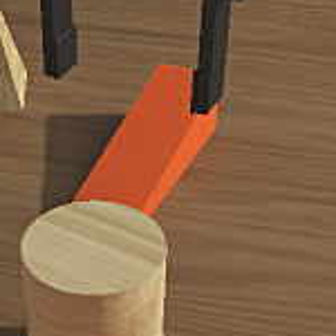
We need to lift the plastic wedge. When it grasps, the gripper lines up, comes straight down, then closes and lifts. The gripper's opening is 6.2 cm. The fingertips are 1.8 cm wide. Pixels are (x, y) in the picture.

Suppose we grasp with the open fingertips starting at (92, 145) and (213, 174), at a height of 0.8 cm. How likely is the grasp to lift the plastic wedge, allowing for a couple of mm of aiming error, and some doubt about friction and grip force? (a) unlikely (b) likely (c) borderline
b
